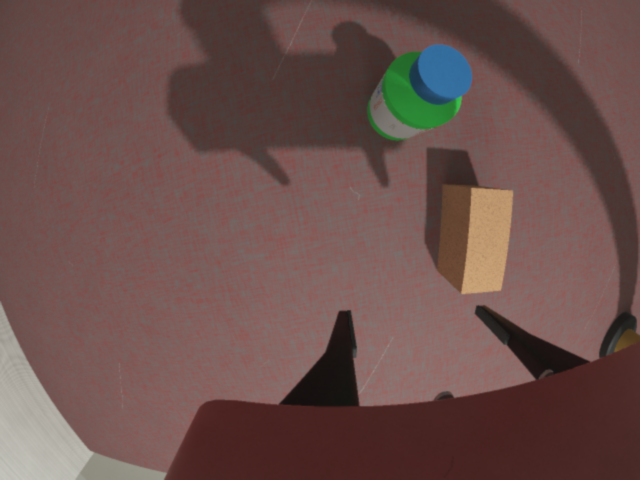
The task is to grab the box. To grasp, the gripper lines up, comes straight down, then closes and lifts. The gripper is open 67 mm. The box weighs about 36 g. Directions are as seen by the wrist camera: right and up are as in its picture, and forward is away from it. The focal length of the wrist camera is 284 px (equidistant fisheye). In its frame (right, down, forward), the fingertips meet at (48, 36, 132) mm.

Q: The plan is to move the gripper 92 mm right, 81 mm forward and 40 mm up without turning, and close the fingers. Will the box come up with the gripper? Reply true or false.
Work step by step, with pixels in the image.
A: Open fingertips: (451, 234) and (515, 236)
Their height above the table: 16 mm
Way in: a finger hits the box at (471, 248).
Answer: false

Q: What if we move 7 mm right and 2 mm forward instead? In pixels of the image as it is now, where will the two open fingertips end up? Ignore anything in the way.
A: (364, 312) and (483, 307)

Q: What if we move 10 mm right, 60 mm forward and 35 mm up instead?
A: (356, 240) and (446, 241)

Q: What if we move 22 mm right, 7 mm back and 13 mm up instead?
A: (400, 288) and (516, 284)

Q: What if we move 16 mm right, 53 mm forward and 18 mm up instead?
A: (365, 266) and (457, 265)
